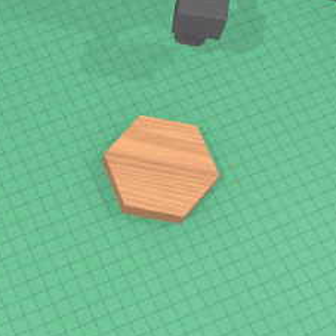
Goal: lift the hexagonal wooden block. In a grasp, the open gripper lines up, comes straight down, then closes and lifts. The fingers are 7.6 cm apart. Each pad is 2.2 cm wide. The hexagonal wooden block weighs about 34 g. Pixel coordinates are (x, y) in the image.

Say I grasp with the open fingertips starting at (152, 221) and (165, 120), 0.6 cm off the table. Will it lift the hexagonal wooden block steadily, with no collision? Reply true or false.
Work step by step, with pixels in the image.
Way in: clear.
The fingers overlap it by 0.8 cm from their tips.
Width at the pads: 6.7 cm
Once gripped, the pads press on it head-on.
Weight: about 34 g
Center of mass: (159, 168), 0.0 cm horizontally from the middle of where it's gripped
The pads can hold that.
Answer: true
